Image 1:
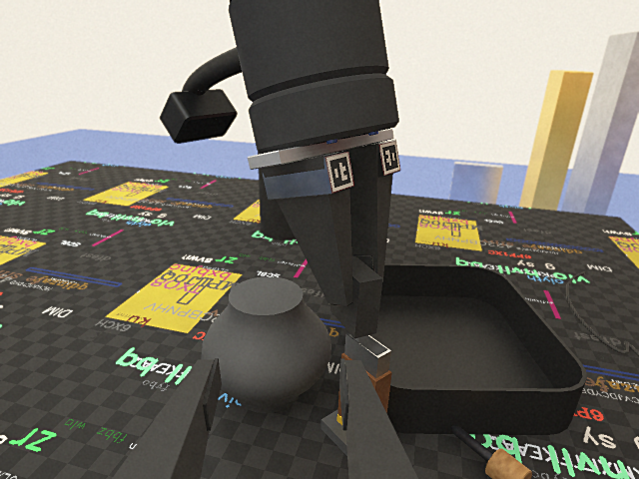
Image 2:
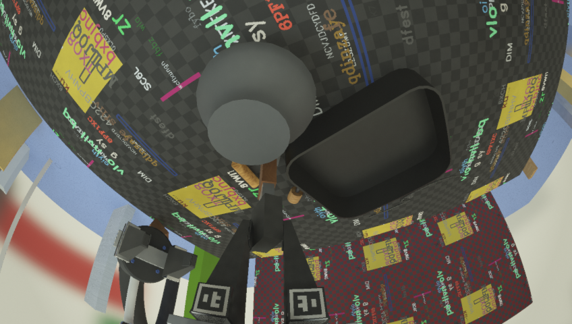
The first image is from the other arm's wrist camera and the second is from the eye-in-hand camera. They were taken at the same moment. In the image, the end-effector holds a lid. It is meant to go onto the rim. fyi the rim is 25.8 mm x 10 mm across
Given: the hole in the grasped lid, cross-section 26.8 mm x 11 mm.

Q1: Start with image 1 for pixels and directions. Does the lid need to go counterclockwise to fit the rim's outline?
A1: Yes

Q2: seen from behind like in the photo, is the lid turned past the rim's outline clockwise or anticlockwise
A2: clockwise

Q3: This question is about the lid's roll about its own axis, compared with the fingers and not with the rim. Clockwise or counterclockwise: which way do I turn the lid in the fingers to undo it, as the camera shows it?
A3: counterclockwise

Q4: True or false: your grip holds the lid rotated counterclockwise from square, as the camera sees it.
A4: False

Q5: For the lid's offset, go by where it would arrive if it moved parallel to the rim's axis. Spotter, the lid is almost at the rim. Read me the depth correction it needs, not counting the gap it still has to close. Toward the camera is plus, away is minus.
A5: +7.5 mm

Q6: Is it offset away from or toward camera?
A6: Away
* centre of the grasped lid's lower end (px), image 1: (352, 321)
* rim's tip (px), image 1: (367, 342)
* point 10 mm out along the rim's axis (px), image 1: (369, 327)
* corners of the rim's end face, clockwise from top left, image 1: (345, 333), (358, 327), (391, 350), (378, 358)
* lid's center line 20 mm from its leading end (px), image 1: (355, 291)
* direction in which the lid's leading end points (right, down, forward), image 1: [-0.05, 0.92, 0.39]
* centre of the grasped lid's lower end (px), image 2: (265, 204)
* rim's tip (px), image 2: (265, 205)
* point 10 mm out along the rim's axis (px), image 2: (265, 215)
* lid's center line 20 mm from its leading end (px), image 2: (265, 227)
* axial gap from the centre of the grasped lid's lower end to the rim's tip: 7.2 mm
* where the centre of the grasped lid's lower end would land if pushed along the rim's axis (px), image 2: (266, 197)
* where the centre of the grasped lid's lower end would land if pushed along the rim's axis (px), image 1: (351, 332)

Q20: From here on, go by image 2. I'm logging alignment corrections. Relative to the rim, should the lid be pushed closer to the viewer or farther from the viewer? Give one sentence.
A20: It should be pushed farther from the viewer.

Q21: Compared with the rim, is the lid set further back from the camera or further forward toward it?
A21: Further forward
